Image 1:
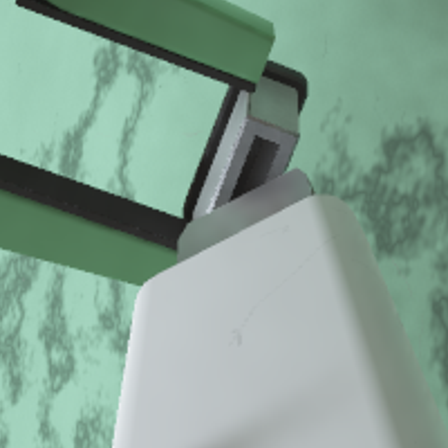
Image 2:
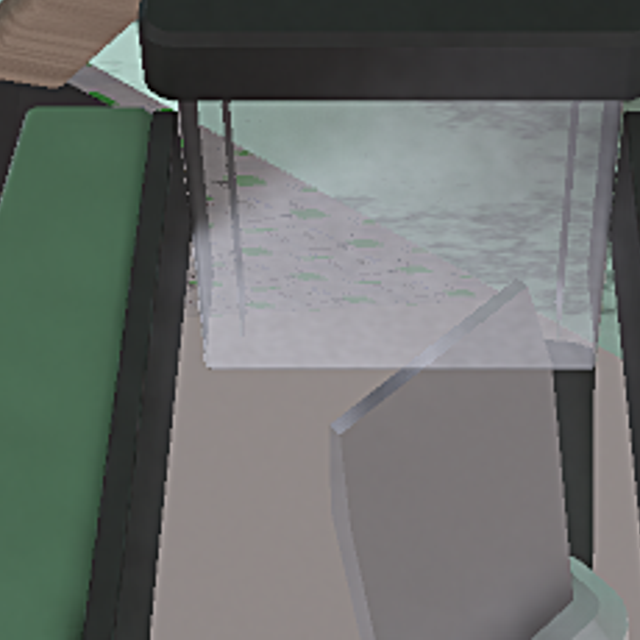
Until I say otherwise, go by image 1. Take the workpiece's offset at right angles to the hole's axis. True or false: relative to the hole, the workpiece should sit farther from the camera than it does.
True
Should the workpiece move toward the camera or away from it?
away
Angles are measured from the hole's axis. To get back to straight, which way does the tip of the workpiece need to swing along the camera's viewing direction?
Toward the camera
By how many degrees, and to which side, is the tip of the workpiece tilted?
2° to the left
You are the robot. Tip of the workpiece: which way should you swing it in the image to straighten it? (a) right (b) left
a
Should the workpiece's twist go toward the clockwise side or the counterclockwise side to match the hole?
counterclockwise
